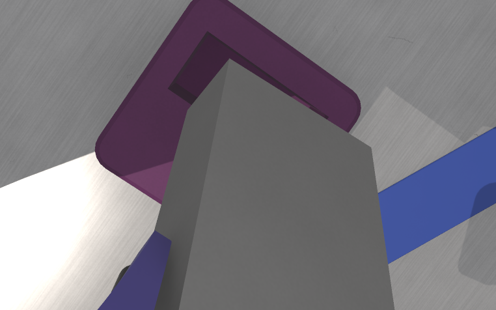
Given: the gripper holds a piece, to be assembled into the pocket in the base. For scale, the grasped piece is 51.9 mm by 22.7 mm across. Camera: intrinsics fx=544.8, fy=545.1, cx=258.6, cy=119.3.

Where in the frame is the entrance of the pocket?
[249, 103]
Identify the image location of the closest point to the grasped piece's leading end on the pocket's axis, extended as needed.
[256, 113]
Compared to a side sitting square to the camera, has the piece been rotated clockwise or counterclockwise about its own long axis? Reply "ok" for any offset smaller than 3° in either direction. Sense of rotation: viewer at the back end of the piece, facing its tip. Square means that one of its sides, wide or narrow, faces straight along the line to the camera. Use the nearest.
Clockwise
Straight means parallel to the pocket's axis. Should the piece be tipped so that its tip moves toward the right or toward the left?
Its tip should move toward the left.
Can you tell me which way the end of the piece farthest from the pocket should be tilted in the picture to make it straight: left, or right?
Right
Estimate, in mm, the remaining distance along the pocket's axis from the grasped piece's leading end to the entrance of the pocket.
Hard to tell when looking along the axis: about 22 to 43 mm. A look from the side would help.
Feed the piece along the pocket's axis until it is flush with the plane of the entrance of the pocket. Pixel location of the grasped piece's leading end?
[269, 114]
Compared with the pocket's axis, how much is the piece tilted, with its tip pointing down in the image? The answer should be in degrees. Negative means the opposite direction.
-31
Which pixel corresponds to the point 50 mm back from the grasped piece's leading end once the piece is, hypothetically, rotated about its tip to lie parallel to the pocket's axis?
[308, 159]
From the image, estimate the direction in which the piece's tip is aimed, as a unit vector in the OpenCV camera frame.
[0.07, -0.62, 0.78]
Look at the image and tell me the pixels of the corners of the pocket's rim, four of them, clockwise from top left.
[207, 30], [328, 116], [289, 172], [167, 88]
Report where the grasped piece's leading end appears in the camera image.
[280, 127]
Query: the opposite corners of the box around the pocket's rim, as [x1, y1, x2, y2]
[167, 30, 328, 172]
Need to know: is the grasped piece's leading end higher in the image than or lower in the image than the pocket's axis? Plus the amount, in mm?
Lower, 4 mm
